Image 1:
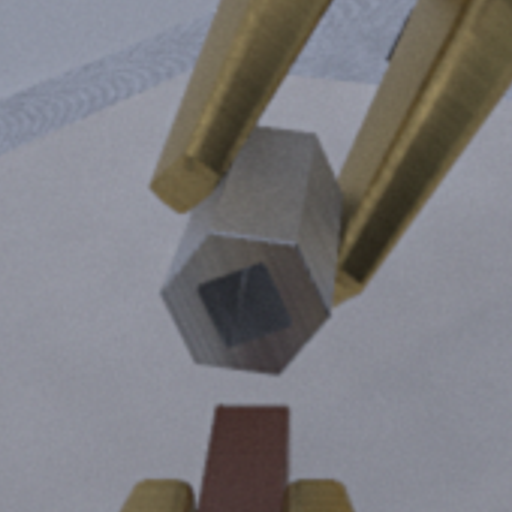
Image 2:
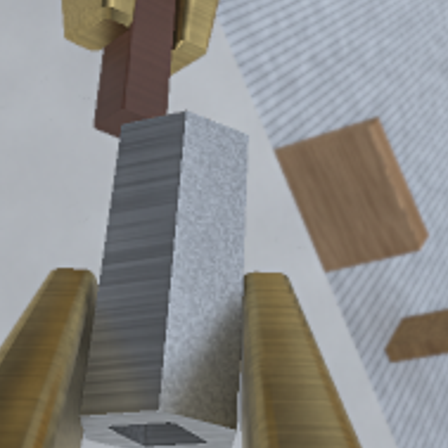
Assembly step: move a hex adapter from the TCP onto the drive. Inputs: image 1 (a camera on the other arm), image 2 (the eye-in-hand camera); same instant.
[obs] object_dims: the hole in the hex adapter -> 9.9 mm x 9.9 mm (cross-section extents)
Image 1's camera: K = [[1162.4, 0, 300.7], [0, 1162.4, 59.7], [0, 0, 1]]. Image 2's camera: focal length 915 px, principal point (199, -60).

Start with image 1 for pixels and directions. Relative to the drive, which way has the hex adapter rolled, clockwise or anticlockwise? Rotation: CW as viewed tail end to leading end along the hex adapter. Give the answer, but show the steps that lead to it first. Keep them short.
Across its leading end, its midline runs from (177, 330) to (313, 280)
Matched to the drive, that would run from (170, 303) to (319, 308)
So it's rolled about 23° clockwise
Answer: Clockwise

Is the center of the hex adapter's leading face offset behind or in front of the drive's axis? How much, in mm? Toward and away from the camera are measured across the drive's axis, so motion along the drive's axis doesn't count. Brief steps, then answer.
Image 1: leading end at (244, 305), drive at (252, 438)
Image 2: leading end at (184, 146), drive at (129, 127)
Let g be the gap along the axis, d the offset away from image 1's camera, and s the offset to the right in image 1
s ≈ -3.3 mm
In image 1 it looks 16.1 mm out along the axis: 0.55 g - 0.83 d - 0.02 s = 16.1
In image 2 it looks 2.2 mm out along the axis: 0.89 g + 0.42 d - 0.2 s = 2.2
Solving: g = 8.3 mm, d = -13.8 mm
Answer: 13.8 mm in front

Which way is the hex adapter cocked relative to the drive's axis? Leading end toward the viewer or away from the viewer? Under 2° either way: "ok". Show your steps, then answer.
Leading end at (244, 305)
30 mm back along its center line: (267, 212)
If it were straight, that would be at (258, 215)
The difference has a component of 4.3 px toward the viewer
At about 6.02 px/mm, that's 4.3 / 6.02 = 0.7 mm
Its tail end leans asin(0.7 / 30) = 1° that way, so its leading end points away from the viewer
Answer: ok

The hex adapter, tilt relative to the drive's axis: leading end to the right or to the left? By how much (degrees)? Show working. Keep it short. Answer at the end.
Leading end at (244, 305)
30 mm back along its center line: (267, 212)
If it were straight, that would be at (258, 215)
The difference has a component of 8.5 px to the right
At about 6.48 px/mm, that's 8.5 / 6.48 = 1.3 mm
Its tail end leans asin(1.3 / 30) = 2° that way, so its leading end points to the left
Answer: 2° left
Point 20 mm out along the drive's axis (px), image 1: (262, 357)
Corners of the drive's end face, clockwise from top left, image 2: (91, 127), (123, 108), (168, 126), (135, 145)
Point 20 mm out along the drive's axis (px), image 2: (117, 240)
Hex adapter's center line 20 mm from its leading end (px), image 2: (172, 271)
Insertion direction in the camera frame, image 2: [0.05, -0.77, 0.63]
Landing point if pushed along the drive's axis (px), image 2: (186, 100)
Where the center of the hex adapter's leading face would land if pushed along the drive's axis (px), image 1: (239, 336)

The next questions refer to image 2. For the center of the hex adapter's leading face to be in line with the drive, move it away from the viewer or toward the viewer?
Away

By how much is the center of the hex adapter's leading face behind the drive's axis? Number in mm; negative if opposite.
-10.8
